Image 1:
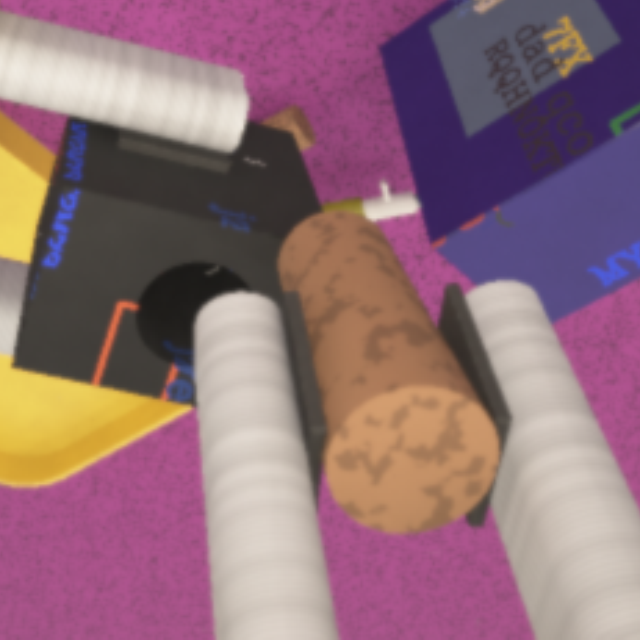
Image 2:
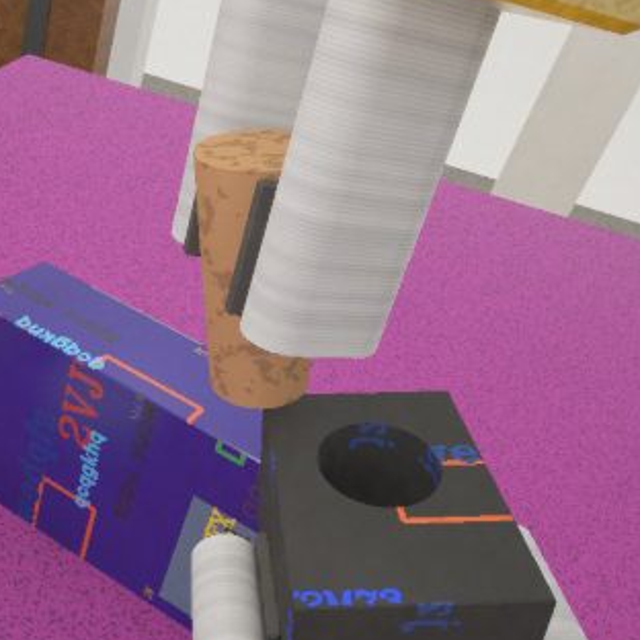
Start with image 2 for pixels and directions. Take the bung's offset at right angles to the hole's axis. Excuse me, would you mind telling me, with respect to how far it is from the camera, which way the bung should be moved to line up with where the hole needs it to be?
Nearer the camera

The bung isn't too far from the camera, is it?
Yes, it is.

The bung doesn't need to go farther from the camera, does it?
No, it doesn't.

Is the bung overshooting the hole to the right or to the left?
left

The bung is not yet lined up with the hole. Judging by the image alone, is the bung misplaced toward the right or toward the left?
Toward the left

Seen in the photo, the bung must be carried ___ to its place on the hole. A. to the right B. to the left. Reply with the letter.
A
